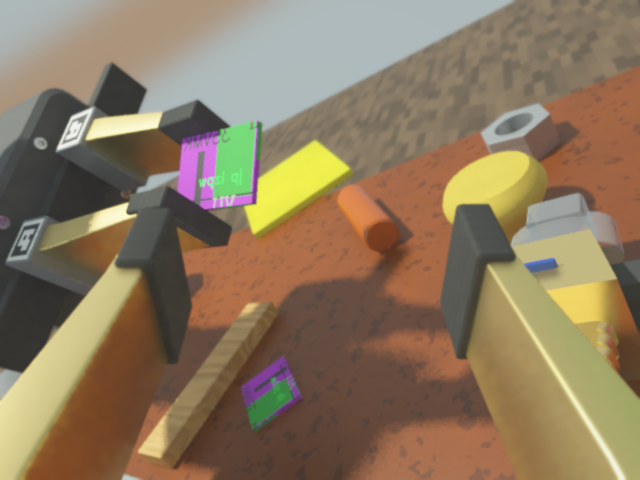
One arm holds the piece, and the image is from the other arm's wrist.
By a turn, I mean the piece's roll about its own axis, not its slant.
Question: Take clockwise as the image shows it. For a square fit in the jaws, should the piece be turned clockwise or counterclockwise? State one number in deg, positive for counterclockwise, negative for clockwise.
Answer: -16
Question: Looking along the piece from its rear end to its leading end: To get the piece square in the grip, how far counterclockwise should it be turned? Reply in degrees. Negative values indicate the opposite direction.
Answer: 16
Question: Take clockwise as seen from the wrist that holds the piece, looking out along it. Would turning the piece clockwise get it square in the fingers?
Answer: no
